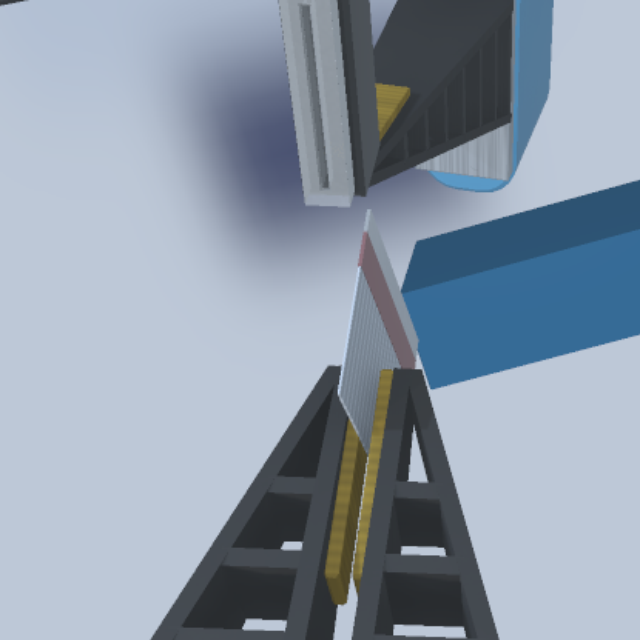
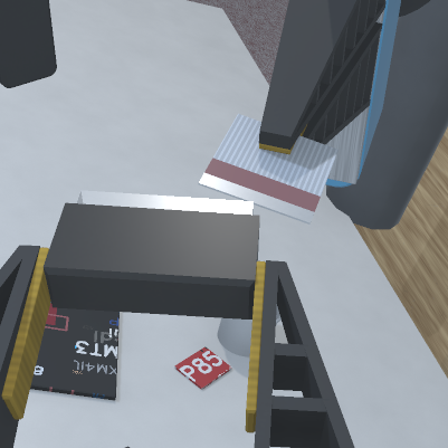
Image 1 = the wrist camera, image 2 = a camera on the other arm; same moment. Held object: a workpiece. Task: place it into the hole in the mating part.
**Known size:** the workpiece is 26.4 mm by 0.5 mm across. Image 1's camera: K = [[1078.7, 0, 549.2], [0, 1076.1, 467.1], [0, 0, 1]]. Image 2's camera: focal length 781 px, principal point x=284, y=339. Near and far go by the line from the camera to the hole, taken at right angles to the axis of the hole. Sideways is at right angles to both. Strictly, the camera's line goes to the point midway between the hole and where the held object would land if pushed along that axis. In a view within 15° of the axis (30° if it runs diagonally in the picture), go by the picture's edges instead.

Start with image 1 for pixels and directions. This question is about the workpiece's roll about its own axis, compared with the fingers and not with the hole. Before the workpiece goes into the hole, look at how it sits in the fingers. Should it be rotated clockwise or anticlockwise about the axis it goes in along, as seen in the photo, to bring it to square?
It should be rotated clockwise.
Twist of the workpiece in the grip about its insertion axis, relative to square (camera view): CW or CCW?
CCW
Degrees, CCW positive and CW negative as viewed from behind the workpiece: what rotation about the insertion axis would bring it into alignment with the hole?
-10°
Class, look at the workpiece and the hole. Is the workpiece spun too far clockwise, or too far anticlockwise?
anticlockwise
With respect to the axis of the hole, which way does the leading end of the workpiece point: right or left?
Left
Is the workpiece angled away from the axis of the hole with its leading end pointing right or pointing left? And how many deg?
4° left
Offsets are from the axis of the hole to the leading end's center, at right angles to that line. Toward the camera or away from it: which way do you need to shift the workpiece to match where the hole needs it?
Toward
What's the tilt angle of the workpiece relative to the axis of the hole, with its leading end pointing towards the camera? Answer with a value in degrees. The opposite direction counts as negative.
13
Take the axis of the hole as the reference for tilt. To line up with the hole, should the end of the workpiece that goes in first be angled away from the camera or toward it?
away
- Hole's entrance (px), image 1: x=316, y=103
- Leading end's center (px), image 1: x=394, y=279
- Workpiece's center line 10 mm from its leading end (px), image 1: x=387, y=334
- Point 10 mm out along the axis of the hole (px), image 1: x=303, y=136
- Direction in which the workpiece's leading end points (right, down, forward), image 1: [0.02, -0.84, 0.54]
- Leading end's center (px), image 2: x=254, y=203
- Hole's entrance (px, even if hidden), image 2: x=168, y=210
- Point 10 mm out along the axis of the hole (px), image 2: x=174, y=178
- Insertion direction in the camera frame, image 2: [-0.03, 0.74, -0.67]
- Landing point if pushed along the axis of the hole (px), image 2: x=249, y=262
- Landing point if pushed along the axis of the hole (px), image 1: x=409, y=207
